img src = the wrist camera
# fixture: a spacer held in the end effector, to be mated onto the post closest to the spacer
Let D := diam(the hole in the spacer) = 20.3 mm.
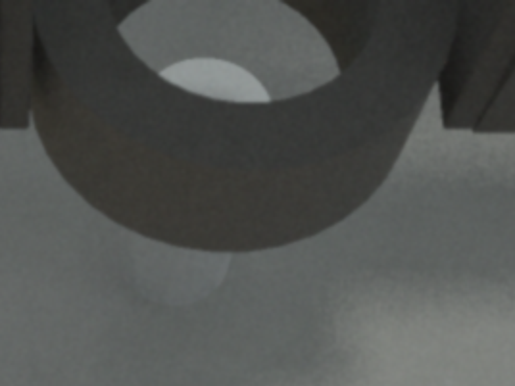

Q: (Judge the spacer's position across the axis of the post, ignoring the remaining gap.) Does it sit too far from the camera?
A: No.

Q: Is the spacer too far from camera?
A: No

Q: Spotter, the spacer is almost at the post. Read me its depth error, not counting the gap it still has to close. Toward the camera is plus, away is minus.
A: +5 mm
